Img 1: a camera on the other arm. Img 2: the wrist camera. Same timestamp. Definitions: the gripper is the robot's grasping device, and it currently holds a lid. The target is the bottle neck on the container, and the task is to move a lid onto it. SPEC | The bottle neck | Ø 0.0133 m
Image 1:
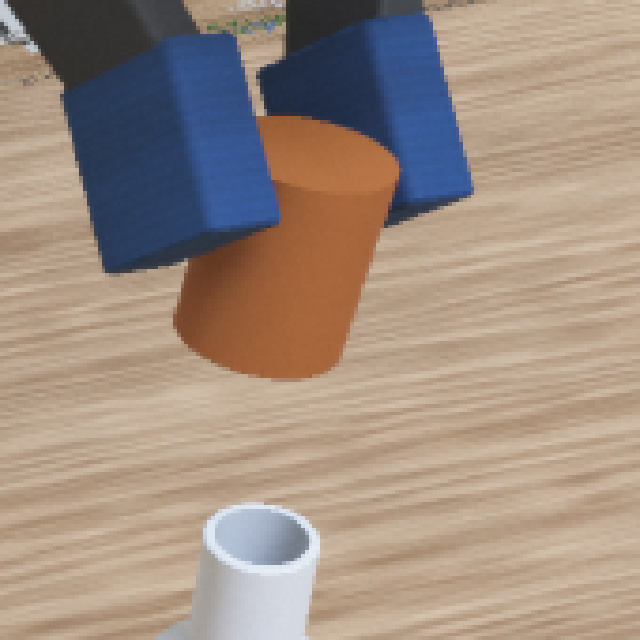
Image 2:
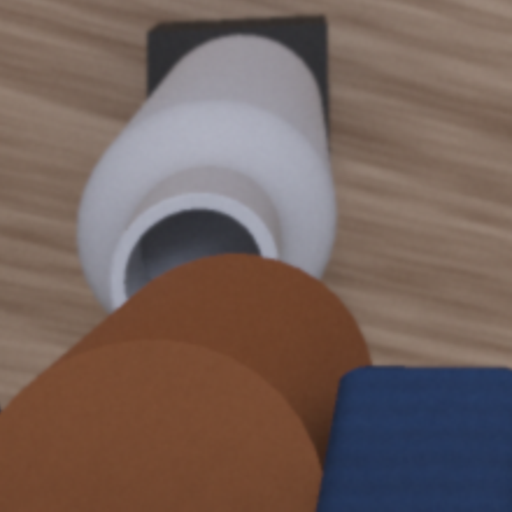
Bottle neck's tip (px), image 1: [261, 536]
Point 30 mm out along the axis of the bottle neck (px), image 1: [297, 322]
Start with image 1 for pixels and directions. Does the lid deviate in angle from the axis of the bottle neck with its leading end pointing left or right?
Left
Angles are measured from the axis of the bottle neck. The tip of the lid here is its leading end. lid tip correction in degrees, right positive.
7
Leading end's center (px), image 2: [231, 397]
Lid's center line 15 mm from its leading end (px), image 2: [177, 475]
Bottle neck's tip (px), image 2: [194, 276]
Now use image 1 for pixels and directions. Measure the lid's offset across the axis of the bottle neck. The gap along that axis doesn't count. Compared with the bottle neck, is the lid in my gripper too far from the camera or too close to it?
It's too close to the camera.
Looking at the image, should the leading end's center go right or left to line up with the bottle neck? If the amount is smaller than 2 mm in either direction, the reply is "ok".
Right
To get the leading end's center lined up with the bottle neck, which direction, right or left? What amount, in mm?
Right, 4 mm
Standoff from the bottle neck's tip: 28 mm
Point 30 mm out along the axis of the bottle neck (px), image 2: [165, 379]
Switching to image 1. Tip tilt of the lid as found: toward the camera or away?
As found, the tip is tilted 6° toward the camera.
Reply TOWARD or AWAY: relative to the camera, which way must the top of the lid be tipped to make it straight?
TOWARD
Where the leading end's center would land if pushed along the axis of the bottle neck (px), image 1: [224, 540]
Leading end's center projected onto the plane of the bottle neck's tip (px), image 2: [244, 296]
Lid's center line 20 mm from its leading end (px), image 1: [304, 174]
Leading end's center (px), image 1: [256, 338]
